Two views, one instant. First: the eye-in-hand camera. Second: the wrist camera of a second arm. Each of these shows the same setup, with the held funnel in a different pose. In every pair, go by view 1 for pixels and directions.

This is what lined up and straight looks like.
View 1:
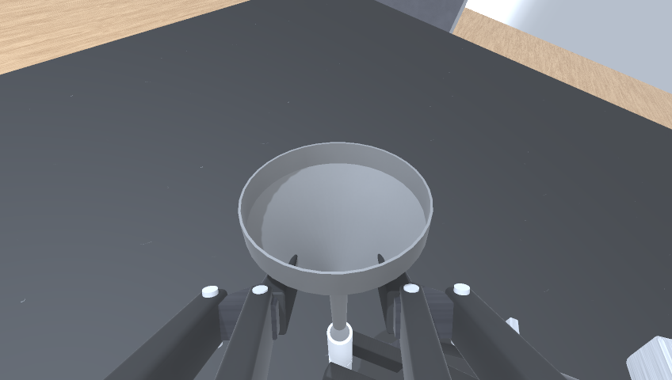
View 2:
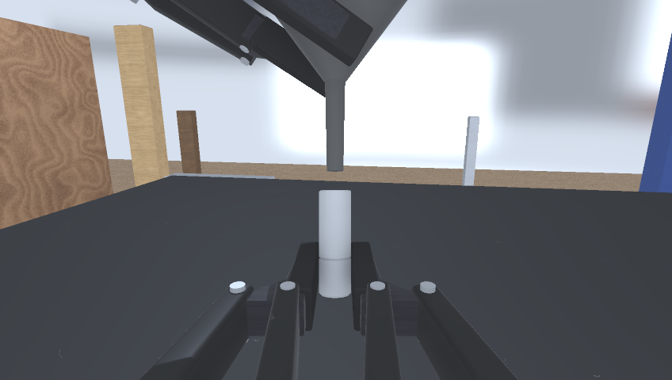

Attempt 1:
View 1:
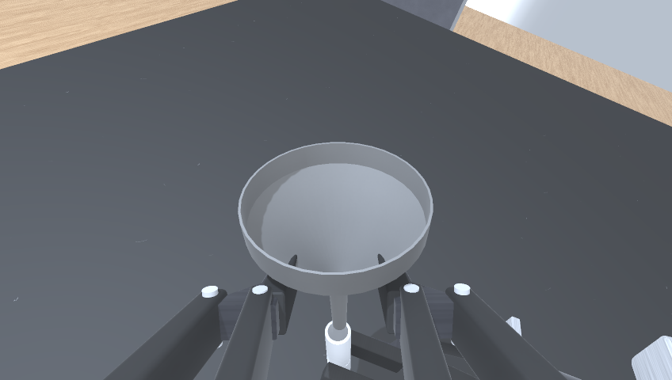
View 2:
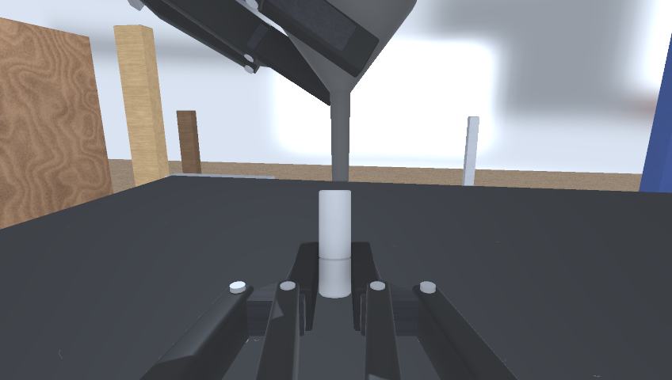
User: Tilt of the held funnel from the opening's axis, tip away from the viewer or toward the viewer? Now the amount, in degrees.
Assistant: 0°
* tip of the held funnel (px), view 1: [339, 323]
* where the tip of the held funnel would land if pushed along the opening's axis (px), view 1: [339, 327]
